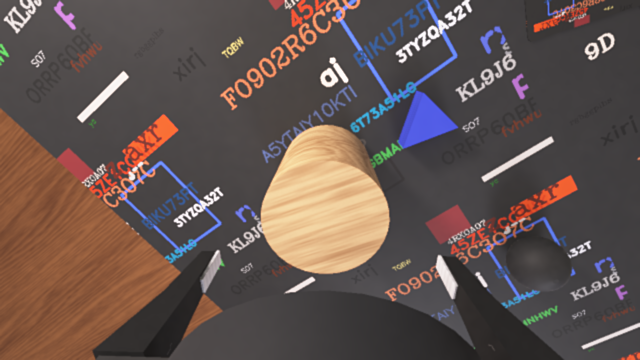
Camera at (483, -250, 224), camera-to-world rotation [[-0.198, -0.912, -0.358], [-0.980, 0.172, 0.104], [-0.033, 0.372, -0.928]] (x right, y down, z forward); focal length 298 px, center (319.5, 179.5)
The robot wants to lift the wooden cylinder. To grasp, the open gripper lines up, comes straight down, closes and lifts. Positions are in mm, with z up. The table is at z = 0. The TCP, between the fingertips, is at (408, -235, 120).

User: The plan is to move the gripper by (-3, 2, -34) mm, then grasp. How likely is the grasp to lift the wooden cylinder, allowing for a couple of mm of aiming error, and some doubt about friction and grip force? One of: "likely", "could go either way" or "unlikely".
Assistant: could go either way

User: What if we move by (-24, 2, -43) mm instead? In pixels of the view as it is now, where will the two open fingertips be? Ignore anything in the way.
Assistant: (255, 245) and (411, 249)

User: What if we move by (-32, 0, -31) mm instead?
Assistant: (258, 269) and (421, 273)
